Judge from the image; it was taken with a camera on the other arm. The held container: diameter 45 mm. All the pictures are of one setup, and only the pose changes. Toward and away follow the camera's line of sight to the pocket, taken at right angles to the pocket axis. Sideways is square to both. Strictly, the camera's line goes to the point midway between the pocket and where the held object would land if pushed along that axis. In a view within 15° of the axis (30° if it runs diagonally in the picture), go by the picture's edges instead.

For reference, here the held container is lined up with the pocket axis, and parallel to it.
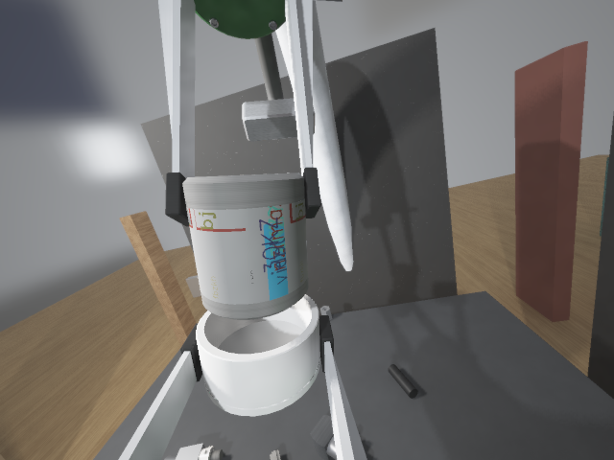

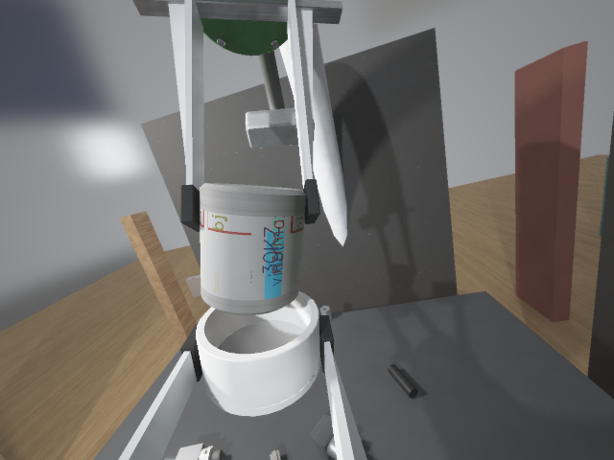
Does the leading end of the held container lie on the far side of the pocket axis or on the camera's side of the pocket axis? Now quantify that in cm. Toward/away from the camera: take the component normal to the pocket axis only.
Far side, 0.93 cm
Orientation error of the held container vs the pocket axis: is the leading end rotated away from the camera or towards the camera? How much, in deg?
Towards, 1°
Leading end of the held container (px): [252, 291]
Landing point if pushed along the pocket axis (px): [253, 304]
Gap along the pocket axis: 0.69 cm

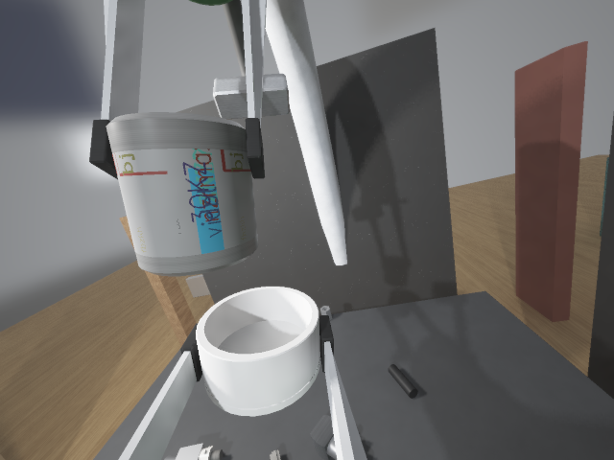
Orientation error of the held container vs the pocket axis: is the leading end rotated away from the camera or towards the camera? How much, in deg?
0°
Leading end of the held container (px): [204, 255]
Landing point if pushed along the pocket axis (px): [214, 317]
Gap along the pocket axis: 2.99 cm

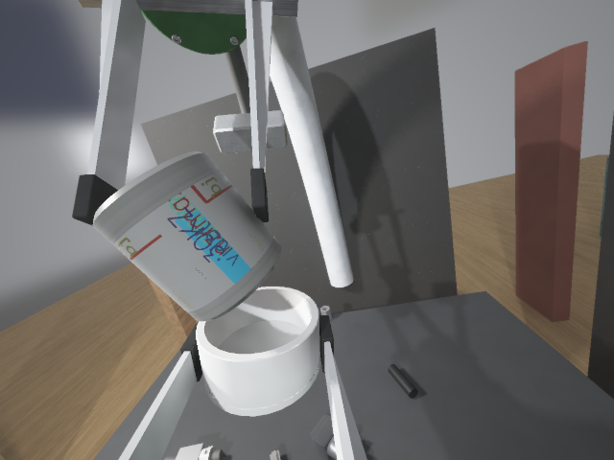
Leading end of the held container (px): [242, 280]
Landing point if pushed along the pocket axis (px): [246, 315]
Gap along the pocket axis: 1.76 cm

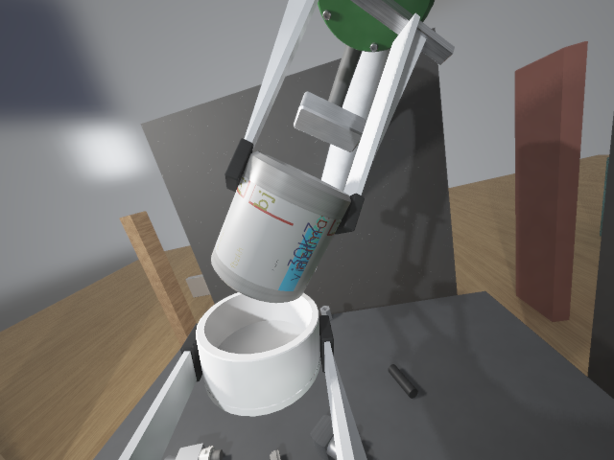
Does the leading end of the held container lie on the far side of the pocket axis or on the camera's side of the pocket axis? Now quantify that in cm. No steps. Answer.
Far side, 0.71 cm
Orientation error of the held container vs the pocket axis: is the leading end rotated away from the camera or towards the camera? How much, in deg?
Away, 8°
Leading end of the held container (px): [259, 273]
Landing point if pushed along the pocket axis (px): [262, 305]
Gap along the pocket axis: 1.70 cm

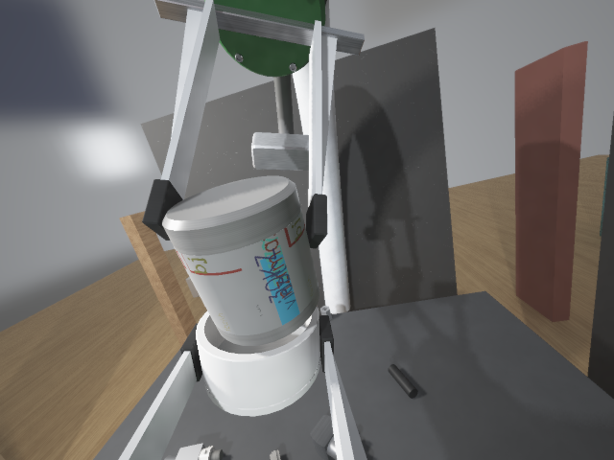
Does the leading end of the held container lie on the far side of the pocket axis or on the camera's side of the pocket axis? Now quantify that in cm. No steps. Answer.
Camera's side, 0.35 cm
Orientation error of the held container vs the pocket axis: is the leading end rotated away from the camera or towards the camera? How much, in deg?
Away, 10°
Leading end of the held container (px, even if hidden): [269, 302]
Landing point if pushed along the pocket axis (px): [270, 317]
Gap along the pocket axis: 0.73 cm
